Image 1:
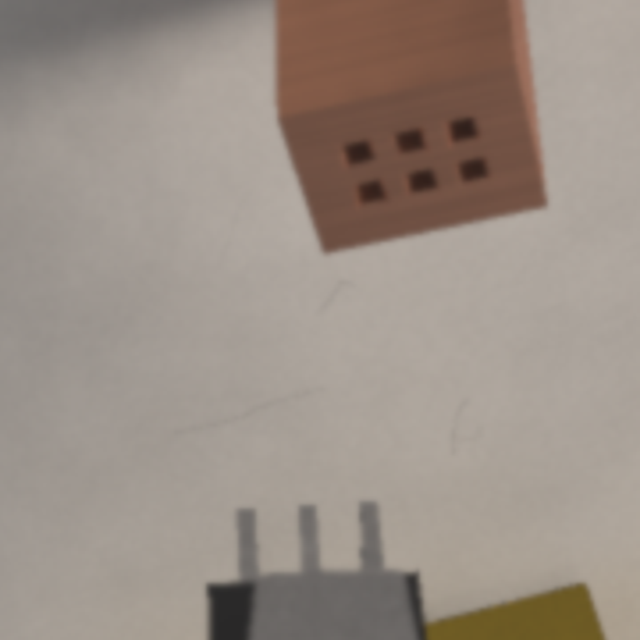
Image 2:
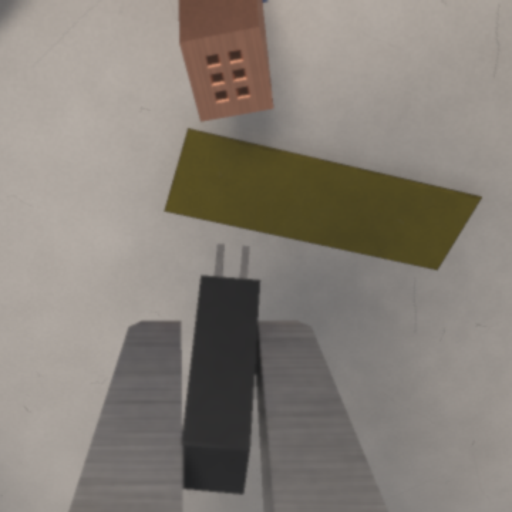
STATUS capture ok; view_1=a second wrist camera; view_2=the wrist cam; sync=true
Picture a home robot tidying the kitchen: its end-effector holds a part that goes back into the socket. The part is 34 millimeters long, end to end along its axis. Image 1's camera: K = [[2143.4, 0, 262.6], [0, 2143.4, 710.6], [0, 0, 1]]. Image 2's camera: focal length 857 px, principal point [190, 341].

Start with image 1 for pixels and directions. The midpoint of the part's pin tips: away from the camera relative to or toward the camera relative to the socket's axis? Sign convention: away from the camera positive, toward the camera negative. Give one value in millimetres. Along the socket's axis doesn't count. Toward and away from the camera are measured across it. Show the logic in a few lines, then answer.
Image 1: tip at [308, 533], socket at [415, 163]
Image 2: tip at [232, 264], socket at [228, 76]
Let g be the gap along the axis, d the offset away from image 1's camera, and s the offset to the right in image 1
s ≈ -7.6 mm
In image 1 it looks 20.2 mm out along the axis: 0.65 g + 0.76 d + 0.03 s = 20.2
In image 2 it looks -1.1 mm across the axis (right is positive): 1.0 d + 0.07 s = -1.1
Solving: g = 32.1 mm, d = -0.6 mm
Final answer: -0.6
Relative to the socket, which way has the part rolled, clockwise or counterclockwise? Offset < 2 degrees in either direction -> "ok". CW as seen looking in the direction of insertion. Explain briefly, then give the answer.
Across its tip, its midline runs from [238, 537] to [377, 529]
Matched to the socket, that would run from [241, 548] to [375, 518]
So it's rolled about 13° clockwise
Final answer: Clockwise
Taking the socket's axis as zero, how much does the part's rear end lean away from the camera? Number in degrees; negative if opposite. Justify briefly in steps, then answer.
If it were straight, the part would be seen about 50° from end-on
It's seen about 44° from end-on
Its rear end leans 50 - 44 = 6° toward the camera, so its tip points away from the camera
Final answer: -6
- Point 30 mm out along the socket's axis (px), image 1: [438, 507]
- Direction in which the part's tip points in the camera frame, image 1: [-0.04, -0.75, 0.66]
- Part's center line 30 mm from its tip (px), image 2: [216, 445]
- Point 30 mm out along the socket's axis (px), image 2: [236, 217]
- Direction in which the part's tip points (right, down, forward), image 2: [0.09, -0.79, 0.60]
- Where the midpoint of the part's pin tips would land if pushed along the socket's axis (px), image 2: [223, 115]
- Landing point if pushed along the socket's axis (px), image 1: [300, 163]
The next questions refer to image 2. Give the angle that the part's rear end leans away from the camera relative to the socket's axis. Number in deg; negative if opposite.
-3
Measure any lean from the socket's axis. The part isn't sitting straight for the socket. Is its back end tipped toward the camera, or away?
Toward
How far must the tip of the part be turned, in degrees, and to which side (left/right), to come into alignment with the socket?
6 degrees, left
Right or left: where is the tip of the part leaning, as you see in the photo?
right
